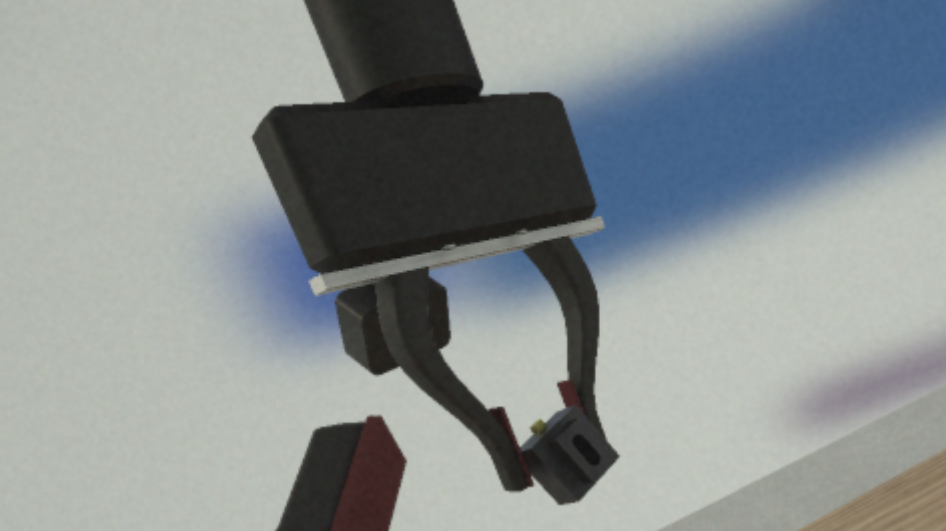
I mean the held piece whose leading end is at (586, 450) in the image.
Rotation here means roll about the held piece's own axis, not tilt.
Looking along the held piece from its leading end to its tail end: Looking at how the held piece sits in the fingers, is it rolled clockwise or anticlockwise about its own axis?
Anticlockwise

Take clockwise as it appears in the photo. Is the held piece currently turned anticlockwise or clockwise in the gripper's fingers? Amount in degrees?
Anticlockwise, 19°

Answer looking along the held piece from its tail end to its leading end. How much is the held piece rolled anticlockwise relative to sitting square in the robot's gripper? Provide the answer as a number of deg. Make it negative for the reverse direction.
-19

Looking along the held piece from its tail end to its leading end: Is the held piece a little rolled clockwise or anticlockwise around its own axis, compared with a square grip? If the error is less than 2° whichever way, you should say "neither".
Clockwise
